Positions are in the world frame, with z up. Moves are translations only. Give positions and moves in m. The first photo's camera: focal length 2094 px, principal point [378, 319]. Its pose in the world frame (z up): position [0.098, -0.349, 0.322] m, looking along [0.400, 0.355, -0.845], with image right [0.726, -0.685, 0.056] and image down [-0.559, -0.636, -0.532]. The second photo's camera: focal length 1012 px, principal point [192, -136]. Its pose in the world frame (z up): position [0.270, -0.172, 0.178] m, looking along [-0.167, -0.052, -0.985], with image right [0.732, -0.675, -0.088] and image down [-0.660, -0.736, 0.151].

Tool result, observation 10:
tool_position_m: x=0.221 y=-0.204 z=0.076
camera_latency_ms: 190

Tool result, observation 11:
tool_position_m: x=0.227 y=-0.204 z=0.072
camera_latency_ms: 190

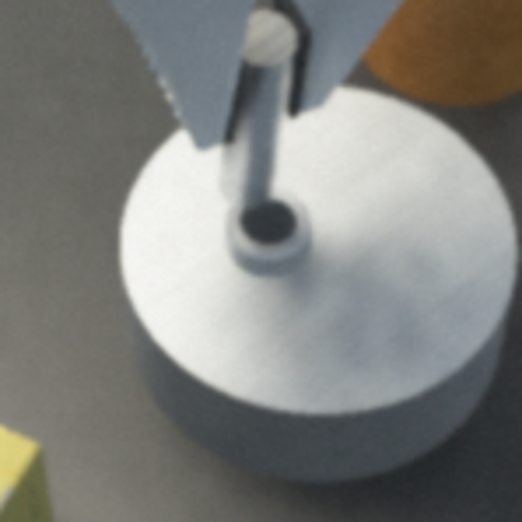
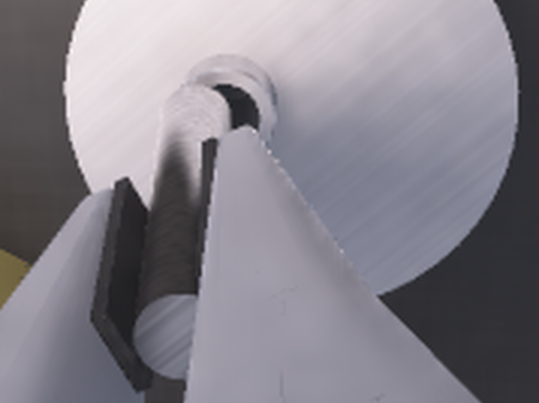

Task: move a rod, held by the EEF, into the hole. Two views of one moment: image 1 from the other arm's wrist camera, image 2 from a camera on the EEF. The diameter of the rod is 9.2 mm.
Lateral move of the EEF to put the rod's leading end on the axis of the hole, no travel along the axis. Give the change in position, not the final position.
x=0.001 y=-0.004 z=0.000
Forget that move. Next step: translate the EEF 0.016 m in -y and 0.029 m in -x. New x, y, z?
x=0.198 y=-0.220 z=0.072
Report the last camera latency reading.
190 ms
